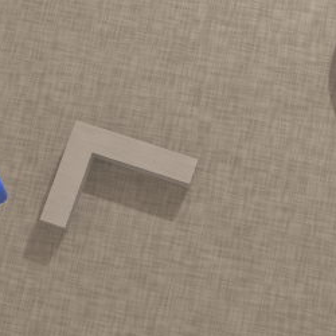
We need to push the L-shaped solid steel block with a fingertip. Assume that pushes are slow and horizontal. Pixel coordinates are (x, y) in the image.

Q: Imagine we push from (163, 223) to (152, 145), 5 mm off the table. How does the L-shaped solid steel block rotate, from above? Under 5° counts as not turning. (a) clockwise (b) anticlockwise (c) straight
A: b
